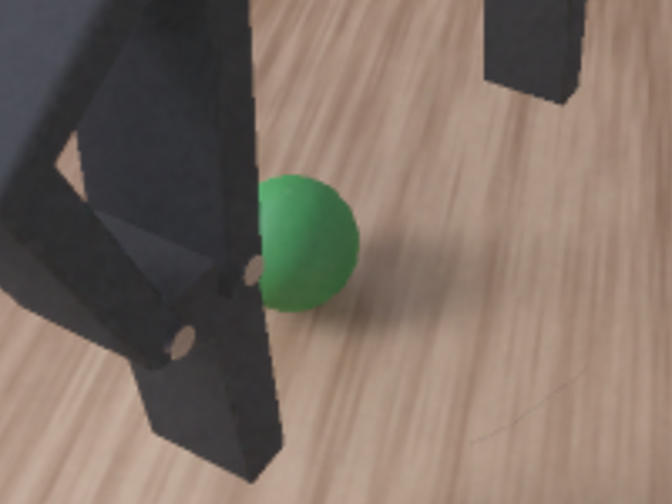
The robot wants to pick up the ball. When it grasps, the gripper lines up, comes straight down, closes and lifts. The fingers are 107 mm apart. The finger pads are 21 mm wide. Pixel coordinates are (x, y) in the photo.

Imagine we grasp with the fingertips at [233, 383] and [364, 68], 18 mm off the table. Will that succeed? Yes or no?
Yes
